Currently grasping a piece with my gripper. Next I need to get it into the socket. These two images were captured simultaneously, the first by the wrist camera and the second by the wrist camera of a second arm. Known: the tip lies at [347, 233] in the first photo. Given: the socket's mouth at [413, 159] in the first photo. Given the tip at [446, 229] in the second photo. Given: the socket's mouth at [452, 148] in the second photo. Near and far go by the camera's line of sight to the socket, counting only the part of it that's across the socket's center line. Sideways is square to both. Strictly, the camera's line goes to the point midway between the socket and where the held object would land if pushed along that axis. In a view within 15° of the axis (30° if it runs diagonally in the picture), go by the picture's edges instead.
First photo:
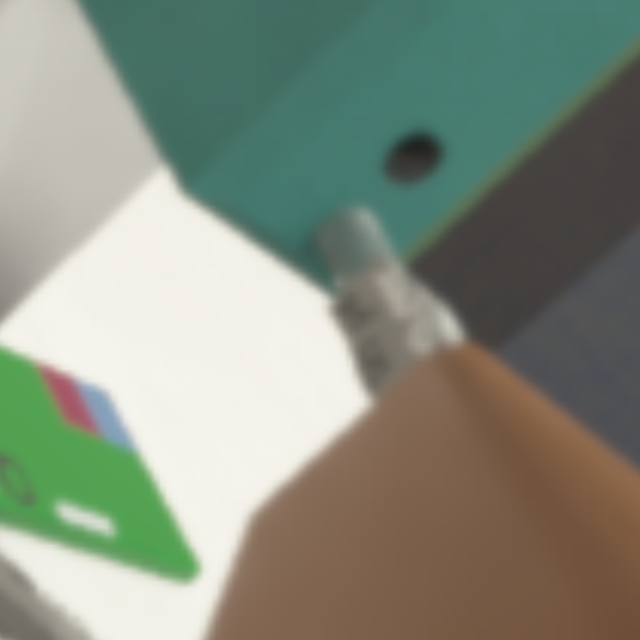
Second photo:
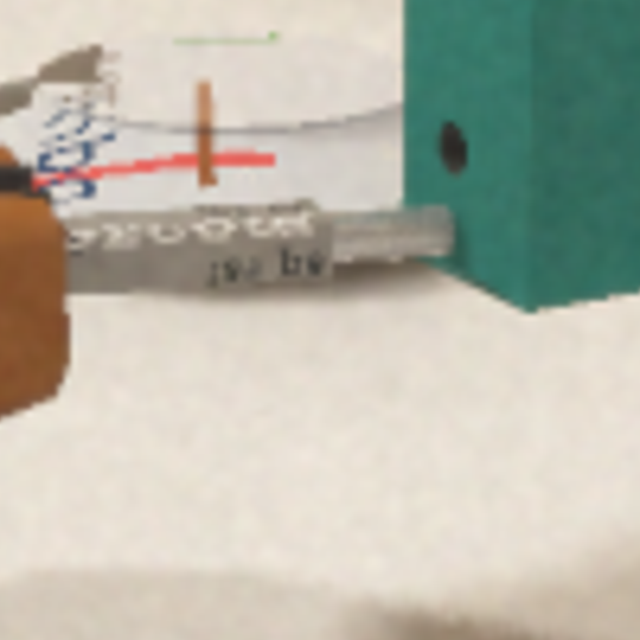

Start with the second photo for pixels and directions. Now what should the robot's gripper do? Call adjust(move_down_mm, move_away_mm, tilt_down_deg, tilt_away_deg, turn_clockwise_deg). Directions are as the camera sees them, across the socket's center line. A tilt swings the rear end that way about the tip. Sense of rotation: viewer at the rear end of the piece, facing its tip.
adjust(-5.8, -1.7, 5, -13, 0)
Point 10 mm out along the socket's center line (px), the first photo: [491, 258]
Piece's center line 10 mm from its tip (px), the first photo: [390, 314]
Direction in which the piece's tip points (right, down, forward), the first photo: [-0.02, -0.39, 0.92]
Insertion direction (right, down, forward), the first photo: [-0.21, -0.53, 0.82]
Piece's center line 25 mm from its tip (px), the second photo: [107, 252]
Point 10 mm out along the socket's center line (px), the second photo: [332, 165]
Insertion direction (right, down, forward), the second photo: [0.85, -0.12, 0.51]
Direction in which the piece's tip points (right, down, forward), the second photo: [0.95, -0.06, 0.30]
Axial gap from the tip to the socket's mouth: 0.06 cm
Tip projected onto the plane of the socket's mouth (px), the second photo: [453, 228]
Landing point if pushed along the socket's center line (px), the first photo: [343, 228]
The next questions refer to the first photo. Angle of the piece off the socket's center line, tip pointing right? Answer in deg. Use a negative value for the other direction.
2.5
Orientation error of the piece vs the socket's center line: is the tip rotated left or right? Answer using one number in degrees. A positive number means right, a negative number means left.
2.5
